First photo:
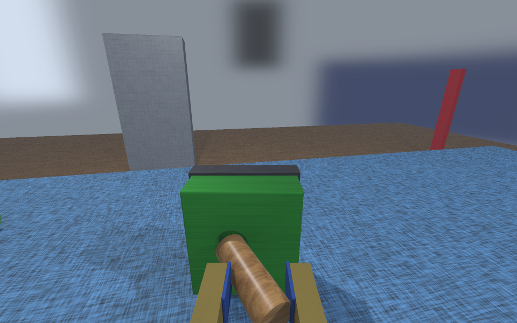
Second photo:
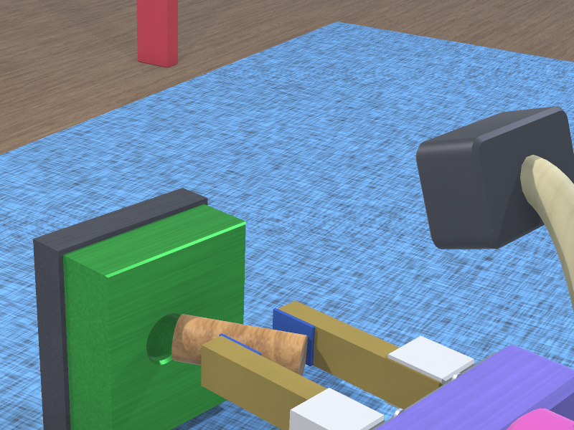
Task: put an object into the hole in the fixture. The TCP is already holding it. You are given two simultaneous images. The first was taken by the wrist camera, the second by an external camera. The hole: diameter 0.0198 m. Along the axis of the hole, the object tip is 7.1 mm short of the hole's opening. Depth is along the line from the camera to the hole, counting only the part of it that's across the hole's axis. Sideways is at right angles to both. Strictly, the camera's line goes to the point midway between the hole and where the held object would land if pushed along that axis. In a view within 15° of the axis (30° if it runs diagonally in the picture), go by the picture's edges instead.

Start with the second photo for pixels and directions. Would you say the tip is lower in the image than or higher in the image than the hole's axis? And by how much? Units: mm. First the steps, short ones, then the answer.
Tip at (178, 337), hole at (166, 339)
Gap along the axis ≈ 7.1 mm
Pushed straight in, it lands at (166, 331)
Its miss has a component of 7.0 px up in the image
Scale that way ≈ 2.49 px/mm
Offset = 7.0 / 2.49 = 2.8 mm
Final answer: 2.8 mm higher
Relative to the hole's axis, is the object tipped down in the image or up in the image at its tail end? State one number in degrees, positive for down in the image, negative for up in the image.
-17
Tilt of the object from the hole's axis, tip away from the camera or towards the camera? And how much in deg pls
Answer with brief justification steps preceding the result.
If it were straight, the object would be seen about 50° from end-on
It's seen about 76° from end-on
Its tail end leans 76 - 50 = 26° away from the camera, so its tip points towards the camera
Final answer: 26 degrees towards
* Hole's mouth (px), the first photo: (231, 244)
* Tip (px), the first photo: (230, 247)
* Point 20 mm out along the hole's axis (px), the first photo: (227, 268)
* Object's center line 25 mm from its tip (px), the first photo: (248, 276)
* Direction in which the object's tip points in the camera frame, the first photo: [-0.51, -0.32, 0.80]
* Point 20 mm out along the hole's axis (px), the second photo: (200, 356)
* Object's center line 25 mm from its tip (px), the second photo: (239, 347)
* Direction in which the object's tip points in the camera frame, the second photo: [-0.97, -0.15, 0.16]
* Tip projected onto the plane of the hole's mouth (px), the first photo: (231, 240)
